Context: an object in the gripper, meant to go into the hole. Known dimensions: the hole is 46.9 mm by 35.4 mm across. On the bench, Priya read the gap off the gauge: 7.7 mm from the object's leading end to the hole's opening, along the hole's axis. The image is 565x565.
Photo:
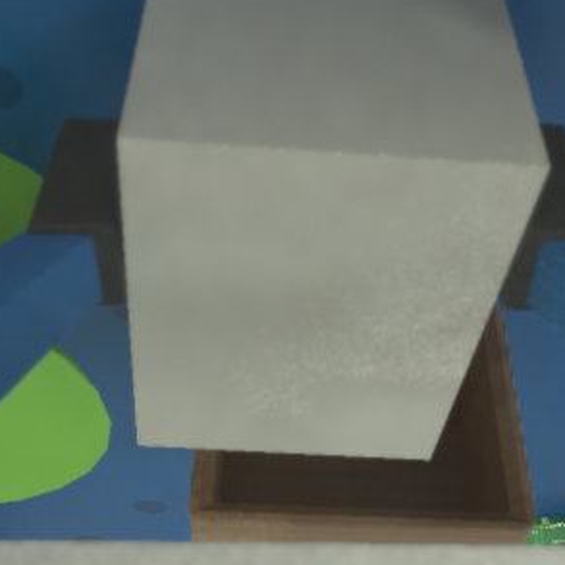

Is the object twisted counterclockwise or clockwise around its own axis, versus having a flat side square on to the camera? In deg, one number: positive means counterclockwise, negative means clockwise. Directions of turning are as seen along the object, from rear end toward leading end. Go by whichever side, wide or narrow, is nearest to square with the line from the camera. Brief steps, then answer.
Across its leading end, its midline runs from (151, 350) to (419, 364)
Square to the camera, that would run from (153, 336) to (420, 378)
So it's rolled about 7° counterclockwise
=> +7
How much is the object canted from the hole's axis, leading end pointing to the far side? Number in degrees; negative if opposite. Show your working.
Leading end at (286, 357)
50 mm back along its center line: (318, 143)
If it were straight, that would be at (303, 152)
The difference has a component of 11.5 px to the far side
At about 5.82 px/mm, that's 11.5 / 5.82 = 2.0 mm
Its rear end leans asin(2.0 / 50) = 2° that way, so its leading end points to the near side
=> -2
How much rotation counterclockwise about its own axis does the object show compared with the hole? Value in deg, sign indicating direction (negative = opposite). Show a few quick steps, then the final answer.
Across its leading end, its midline runs from (151, 350) to (419, 364)
Matched to the hole, that would run from (151, 349) to (419, 365)
So it's rolled about 0°
=> 0
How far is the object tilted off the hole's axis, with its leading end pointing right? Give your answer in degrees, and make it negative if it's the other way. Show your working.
Leading end at (286, 357)
50 mm back along its center line: (318, 143)
If it were straight, that would be at (303, 152)
The difference has a component of 13.6 px right
At about 7.94 px/mm, that's 13.6 / 7.94 = 1.7 mm
Its rear end leans asin(1.7 / 50) = 2° that way, so its leading end points left
=> -2
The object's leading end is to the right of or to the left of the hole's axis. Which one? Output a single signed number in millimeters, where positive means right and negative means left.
-13.0
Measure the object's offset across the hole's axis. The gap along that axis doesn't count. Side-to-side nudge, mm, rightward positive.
13.0 mm
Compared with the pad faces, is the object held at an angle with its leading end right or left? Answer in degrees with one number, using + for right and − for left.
-4
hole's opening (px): (359, 398)
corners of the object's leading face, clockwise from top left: (162, 269), (411, 283), (429, 459), (137, 445)
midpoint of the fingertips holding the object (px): (313, 159)
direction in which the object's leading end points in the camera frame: [-0.09, 0.72, 0.69]
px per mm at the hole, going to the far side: 5.4
